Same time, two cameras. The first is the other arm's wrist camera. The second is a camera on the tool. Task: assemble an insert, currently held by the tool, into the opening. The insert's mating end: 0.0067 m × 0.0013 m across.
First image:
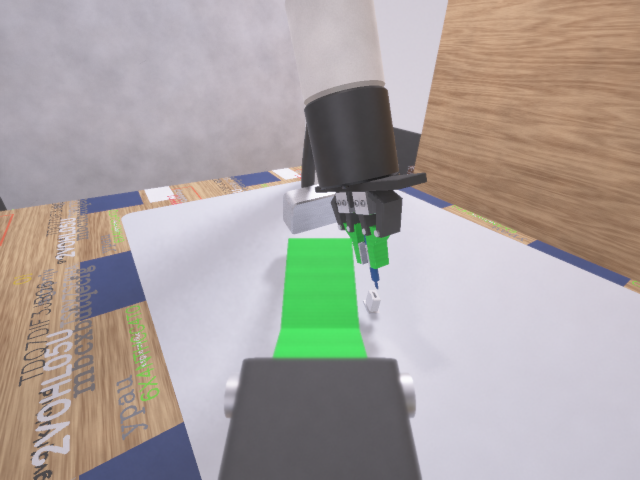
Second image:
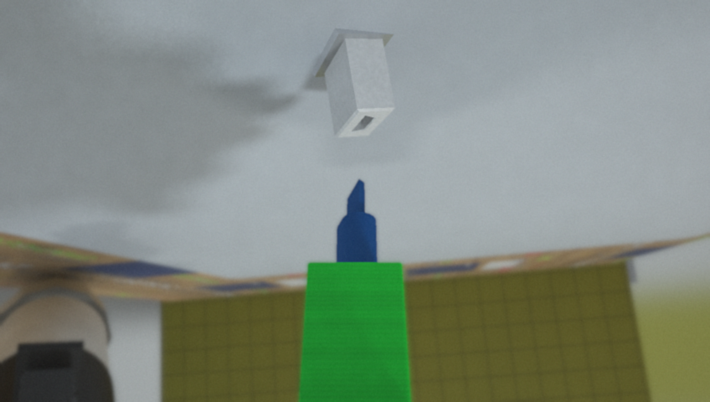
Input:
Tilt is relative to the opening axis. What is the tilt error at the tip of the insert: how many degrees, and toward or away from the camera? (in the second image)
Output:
24° away from the camera
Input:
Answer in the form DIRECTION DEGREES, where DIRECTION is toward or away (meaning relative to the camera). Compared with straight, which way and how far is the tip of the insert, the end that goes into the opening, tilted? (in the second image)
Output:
away 24
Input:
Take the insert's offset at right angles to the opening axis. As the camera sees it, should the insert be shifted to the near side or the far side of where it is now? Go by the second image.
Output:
the near side
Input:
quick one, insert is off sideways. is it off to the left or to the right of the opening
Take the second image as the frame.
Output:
to the left
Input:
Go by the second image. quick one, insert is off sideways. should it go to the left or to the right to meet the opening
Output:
to the right
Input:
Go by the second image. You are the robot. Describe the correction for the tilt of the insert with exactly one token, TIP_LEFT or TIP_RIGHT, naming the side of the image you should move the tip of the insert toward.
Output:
TIP_LEFT
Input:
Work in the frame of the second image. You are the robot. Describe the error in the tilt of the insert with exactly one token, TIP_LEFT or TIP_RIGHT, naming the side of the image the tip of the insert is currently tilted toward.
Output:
TIP_RIGHT
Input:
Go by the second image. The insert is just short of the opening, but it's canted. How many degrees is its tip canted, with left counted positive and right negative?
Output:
-7°
